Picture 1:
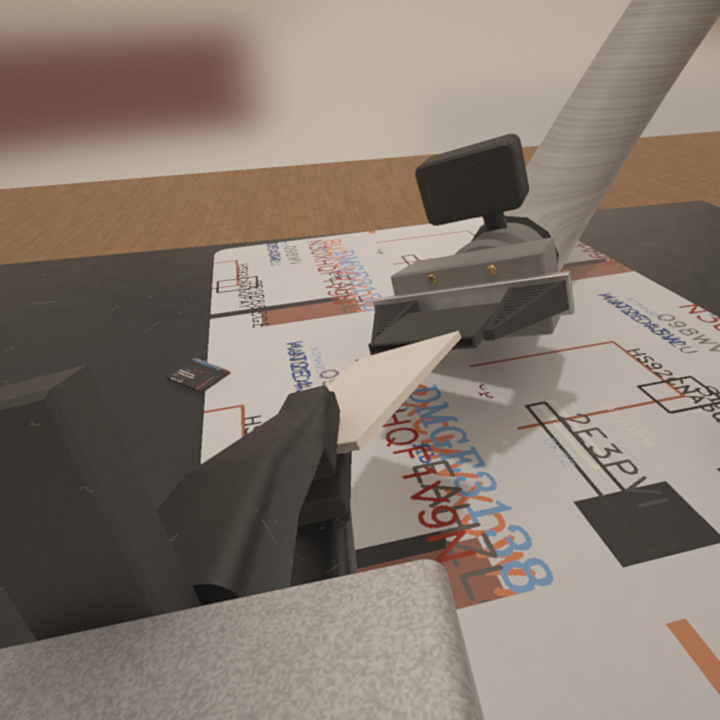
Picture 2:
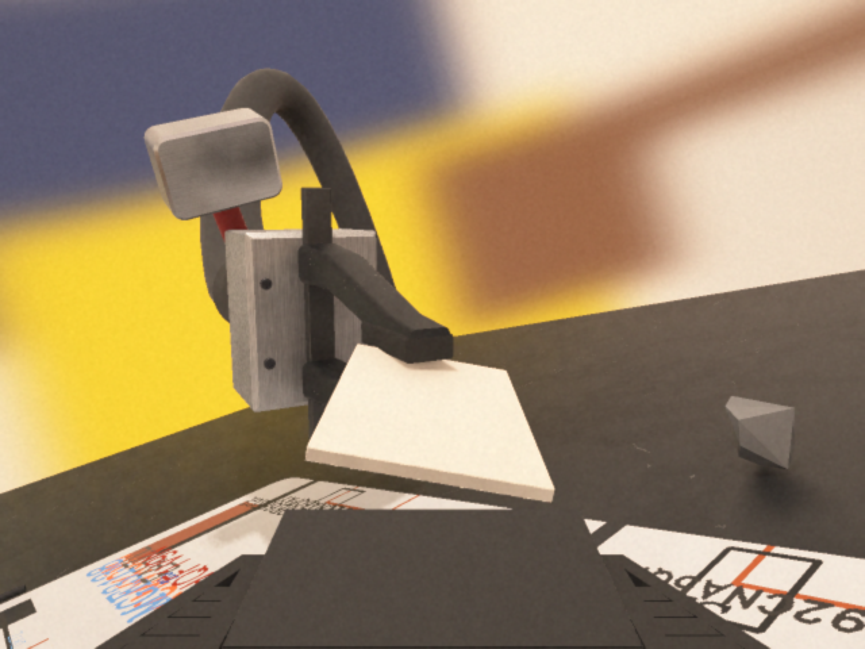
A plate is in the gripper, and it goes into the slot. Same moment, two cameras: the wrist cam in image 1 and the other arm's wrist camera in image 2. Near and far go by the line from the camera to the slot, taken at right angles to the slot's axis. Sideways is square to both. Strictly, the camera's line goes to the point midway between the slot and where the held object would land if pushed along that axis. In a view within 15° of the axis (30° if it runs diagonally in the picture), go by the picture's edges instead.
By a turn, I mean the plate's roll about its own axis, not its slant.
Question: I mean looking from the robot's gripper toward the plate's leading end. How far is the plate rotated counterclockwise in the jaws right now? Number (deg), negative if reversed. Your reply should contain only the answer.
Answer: 10
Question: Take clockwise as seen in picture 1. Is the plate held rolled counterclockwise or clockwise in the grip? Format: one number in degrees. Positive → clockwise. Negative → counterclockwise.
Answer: -10
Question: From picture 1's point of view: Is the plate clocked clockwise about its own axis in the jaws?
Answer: no
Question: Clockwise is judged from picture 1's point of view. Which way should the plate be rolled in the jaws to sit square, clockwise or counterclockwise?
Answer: clockwise
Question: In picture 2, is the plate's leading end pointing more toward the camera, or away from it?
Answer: toward
